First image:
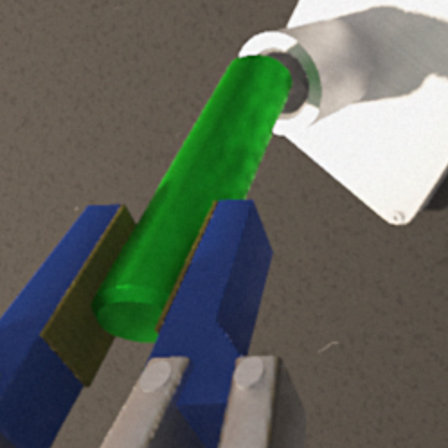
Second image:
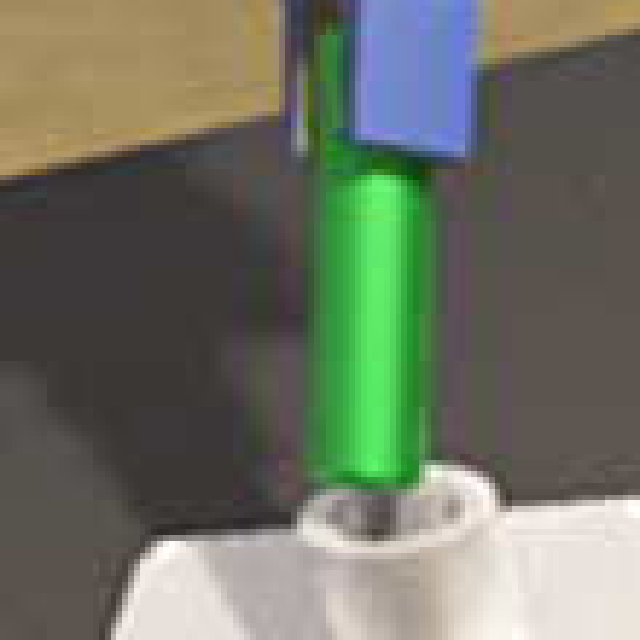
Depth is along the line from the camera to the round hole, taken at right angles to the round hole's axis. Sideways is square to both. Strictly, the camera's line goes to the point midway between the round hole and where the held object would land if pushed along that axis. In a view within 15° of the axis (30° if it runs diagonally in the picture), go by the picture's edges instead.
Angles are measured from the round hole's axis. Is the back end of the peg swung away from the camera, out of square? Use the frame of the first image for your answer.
No
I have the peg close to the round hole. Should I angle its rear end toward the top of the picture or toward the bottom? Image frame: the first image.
Top
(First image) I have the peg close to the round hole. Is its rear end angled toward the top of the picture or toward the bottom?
Bottom
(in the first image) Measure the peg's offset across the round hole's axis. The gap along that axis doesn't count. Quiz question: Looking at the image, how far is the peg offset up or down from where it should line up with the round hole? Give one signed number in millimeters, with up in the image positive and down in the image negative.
+4.6 mm
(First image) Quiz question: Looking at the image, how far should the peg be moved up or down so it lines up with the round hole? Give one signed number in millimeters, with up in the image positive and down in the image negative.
-4.6 mm
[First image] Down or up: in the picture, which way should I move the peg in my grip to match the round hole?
down
